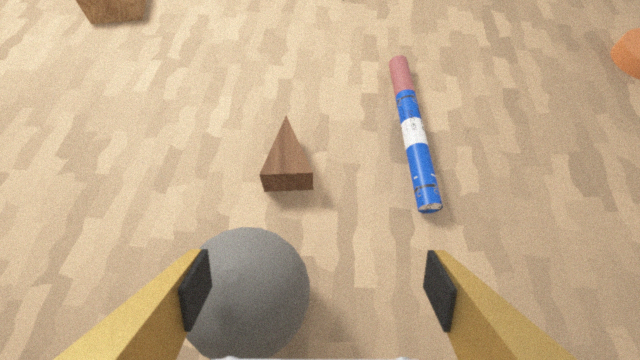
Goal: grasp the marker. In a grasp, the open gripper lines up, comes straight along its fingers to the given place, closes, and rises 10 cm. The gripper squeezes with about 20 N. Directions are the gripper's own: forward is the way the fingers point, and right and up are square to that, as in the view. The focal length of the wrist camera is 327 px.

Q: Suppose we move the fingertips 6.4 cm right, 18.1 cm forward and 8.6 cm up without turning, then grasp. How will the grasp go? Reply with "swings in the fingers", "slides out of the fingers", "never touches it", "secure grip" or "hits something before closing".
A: never touches it
